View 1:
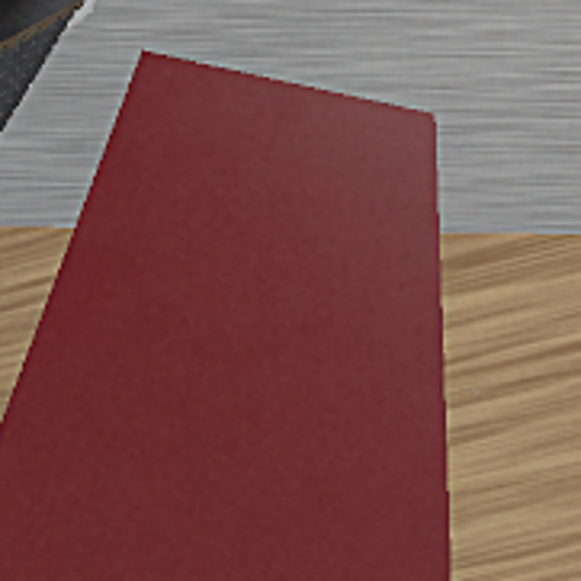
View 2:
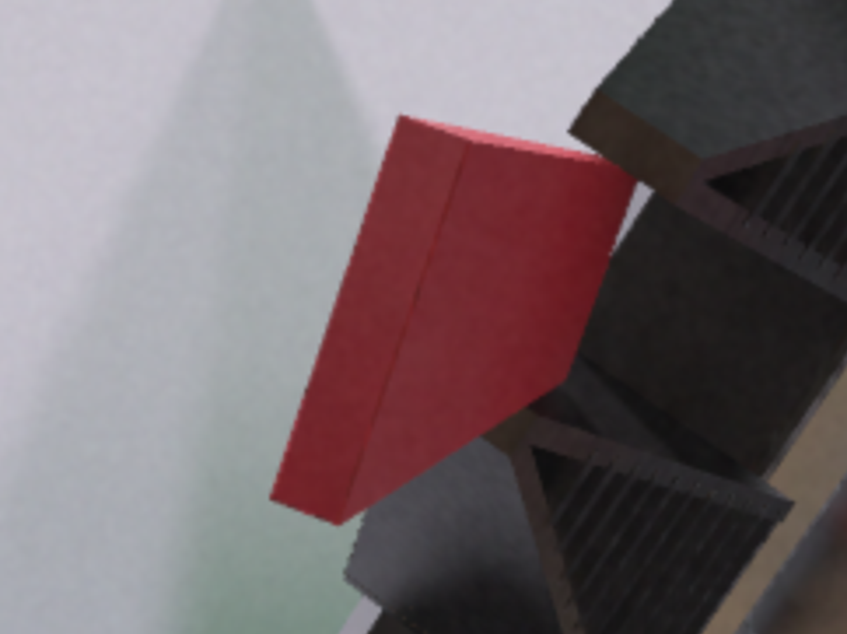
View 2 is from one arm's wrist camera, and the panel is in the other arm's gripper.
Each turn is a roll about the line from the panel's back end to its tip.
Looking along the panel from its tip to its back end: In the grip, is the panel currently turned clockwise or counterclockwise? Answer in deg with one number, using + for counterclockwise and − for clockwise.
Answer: +13
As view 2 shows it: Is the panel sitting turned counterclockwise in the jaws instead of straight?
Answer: yes
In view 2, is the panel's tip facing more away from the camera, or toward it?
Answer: toward
